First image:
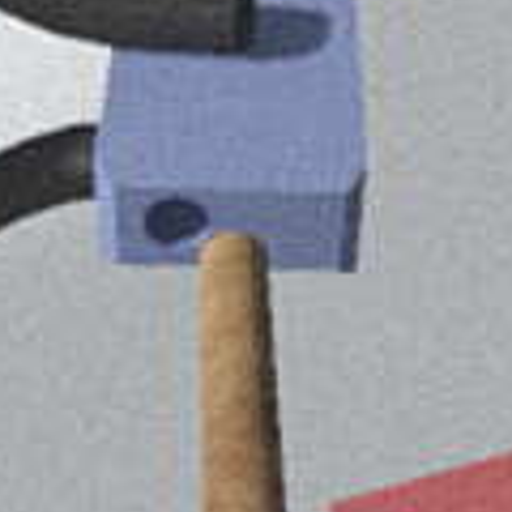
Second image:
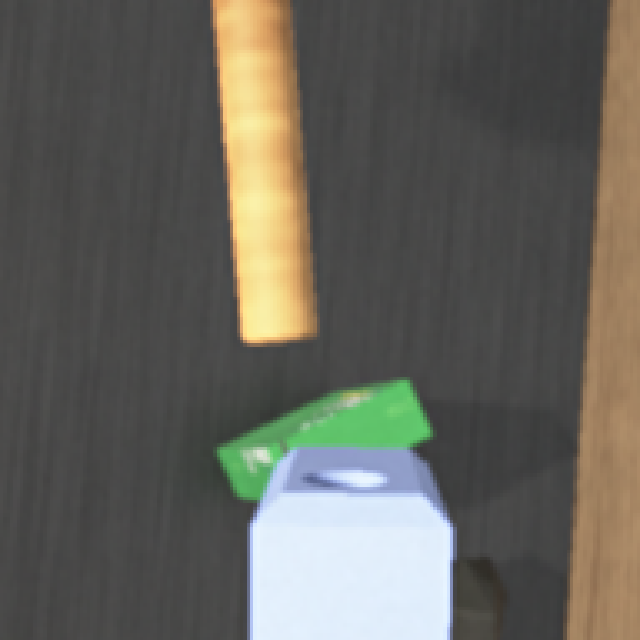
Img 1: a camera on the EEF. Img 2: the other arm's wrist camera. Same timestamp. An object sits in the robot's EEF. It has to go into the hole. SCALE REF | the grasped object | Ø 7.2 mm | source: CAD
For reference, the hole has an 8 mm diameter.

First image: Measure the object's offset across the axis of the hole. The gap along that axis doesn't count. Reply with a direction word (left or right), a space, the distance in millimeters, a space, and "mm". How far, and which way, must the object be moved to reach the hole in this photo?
left 6.5 mm
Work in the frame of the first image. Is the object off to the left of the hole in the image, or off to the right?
It's off to the right.
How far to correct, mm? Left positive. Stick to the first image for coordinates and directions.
6.5 mm
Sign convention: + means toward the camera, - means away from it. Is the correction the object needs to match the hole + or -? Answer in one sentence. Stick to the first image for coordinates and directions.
The correction is -.
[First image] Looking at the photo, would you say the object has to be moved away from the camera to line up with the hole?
Yes
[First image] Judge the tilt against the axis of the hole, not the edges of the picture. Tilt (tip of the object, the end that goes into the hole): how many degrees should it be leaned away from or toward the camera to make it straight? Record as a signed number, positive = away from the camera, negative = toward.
-5.5°
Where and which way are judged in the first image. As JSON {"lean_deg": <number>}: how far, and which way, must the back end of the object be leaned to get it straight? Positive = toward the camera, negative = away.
{"lean_deg": -5.5}
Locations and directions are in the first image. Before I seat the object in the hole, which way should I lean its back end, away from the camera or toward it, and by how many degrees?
Away from the camera, by 5.5 degrees.
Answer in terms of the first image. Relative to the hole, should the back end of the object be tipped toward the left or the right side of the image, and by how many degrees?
Toward the left side, 2.8 degrees
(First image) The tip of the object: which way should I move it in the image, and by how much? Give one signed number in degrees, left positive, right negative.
-2.8°
